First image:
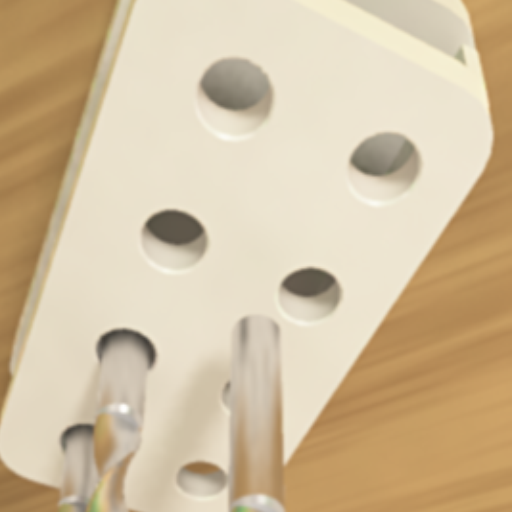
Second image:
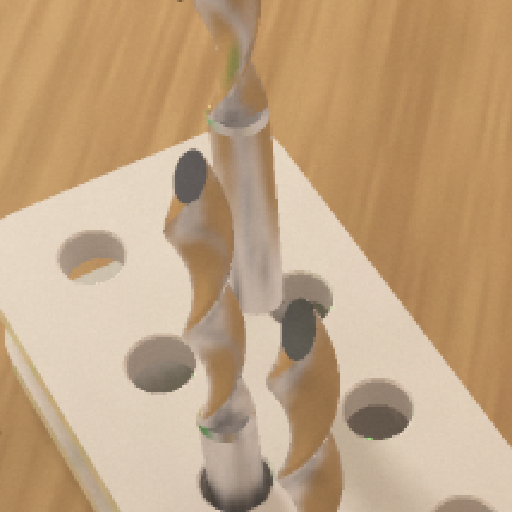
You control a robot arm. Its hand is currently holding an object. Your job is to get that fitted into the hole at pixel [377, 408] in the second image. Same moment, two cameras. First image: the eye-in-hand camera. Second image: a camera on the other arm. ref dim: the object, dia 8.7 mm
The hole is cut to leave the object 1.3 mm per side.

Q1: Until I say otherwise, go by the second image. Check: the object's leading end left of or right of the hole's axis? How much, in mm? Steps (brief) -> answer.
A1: Leading end at [257, 296], hole at [377, 408]
Gap along the axis ≈ 10.3 mm
Pushed straight in, it lands at [261, 334]
Its miss has a component of 111.8 px left
Scale that way ≈ 6.09 px/mm
Offset = 111.8 / 6.09 = 18.4 mm
Final answer: left, 18.4 mm
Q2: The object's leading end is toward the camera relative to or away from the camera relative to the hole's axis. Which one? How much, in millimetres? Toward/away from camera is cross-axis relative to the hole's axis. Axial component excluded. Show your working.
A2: The second image: leading end at [257, 296], hole at [377, 408]
The first image: leading end at [256, 332], hole at [249, 398]
Let g be the gap along the axis, d the offset away from the second image's camera, and s the offset to the right in the second image
s ≈ -18.3 mm
In the second image it looks 18.0 mm out along the axis: 0.55 g + 0.84 d + 0.06 s = 18.0
In the first image it looks -11.0 mm out along the axis: 0.67 g - 0.46 d + 0.58 s = -11.0
Solving: g = 10.4 mm, d = 15.9 mm
Final answer: away, 15.9 mm
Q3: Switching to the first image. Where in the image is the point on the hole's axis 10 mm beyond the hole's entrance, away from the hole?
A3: [249, 434]
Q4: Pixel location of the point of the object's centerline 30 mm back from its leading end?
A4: [256, 459]
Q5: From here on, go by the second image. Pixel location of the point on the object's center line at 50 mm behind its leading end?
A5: [233, 69]
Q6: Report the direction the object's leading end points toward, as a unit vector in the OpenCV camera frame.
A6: [-0.04, 0.53, 0.84]
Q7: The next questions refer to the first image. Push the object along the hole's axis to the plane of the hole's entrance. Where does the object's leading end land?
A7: [256, 293]
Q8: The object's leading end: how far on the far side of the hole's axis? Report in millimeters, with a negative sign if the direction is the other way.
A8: -24.3
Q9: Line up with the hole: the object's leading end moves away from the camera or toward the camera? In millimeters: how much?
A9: away, 24.3 mm
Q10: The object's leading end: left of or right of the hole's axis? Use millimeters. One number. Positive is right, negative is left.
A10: 1.2
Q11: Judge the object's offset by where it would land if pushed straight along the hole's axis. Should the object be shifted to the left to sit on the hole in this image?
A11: Yes
